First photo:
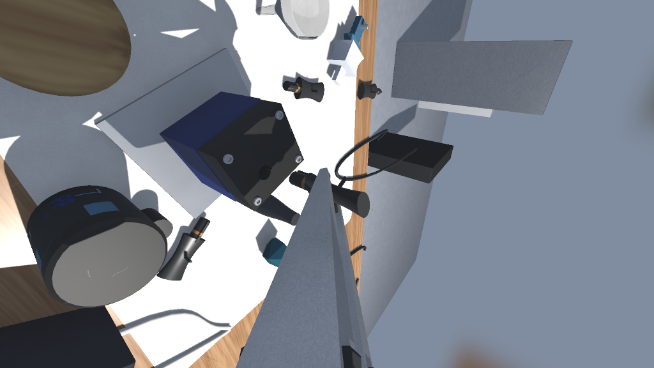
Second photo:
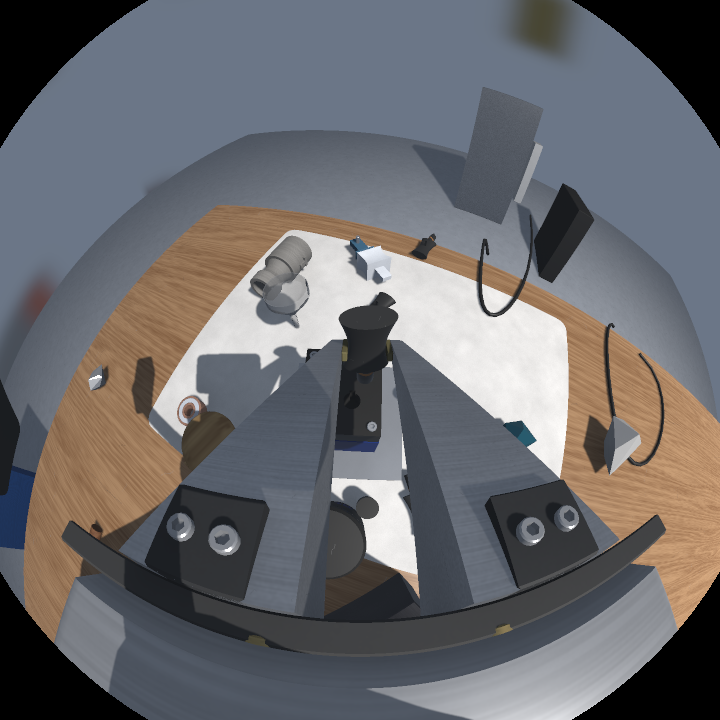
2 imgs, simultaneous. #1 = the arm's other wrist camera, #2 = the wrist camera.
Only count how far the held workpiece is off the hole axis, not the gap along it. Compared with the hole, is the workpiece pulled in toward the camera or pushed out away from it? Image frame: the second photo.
Pushed out

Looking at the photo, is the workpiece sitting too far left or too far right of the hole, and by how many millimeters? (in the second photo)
Too far right, 7.6 mm

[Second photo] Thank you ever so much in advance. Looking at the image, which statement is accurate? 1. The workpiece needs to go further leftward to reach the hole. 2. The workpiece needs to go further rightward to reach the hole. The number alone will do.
1

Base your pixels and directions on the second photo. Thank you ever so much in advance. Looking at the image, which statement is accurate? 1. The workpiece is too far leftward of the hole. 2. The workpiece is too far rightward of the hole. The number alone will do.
2

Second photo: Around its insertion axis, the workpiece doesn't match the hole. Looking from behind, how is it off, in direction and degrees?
Counter-clockwise by 8°

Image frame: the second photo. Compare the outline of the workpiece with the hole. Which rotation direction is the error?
Counterclockwise

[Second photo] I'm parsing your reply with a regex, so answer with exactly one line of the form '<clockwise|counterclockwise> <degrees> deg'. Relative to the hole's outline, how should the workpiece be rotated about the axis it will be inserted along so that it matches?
clockwise 8 deg
